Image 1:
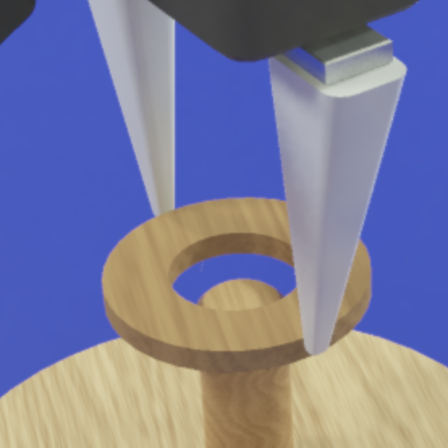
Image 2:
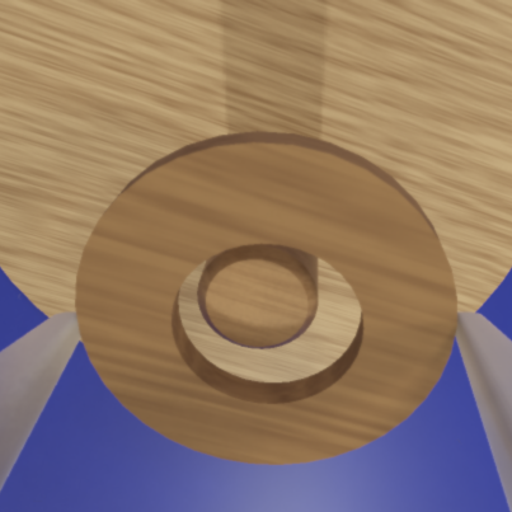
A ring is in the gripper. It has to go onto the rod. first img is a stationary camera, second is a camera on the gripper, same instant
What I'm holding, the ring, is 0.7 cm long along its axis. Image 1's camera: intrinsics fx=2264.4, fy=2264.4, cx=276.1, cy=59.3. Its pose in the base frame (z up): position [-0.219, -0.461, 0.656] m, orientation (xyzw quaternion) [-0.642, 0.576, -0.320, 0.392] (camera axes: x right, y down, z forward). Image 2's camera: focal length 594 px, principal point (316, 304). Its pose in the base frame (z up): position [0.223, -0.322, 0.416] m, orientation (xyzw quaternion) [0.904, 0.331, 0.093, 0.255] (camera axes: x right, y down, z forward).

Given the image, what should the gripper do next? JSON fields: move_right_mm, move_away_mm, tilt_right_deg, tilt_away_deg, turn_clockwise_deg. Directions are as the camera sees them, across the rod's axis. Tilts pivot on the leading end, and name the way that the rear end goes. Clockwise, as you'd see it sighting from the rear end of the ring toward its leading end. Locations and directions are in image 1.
{"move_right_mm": 0.7, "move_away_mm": -2.6, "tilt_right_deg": 0, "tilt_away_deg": 0, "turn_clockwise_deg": 0}
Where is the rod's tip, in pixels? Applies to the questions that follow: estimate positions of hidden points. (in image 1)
(241, 301)
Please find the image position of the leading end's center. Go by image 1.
(237, 291)
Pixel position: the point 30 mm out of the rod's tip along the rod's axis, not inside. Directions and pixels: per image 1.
(235, 203)
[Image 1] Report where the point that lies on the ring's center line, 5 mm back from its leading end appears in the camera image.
(236, 275)
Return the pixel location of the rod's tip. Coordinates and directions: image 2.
(257, 305)
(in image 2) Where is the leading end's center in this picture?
(270, 311)
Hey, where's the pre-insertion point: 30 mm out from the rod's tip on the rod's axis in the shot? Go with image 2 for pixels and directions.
(240, 409)
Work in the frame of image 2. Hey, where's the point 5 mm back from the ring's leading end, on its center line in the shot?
(268, 325)
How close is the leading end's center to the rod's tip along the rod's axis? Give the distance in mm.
1.1 mm
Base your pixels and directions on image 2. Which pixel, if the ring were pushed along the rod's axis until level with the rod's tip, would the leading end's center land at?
(270, 308)
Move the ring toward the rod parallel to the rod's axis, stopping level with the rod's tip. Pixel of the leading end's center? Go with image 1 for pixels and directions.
(238, 295)
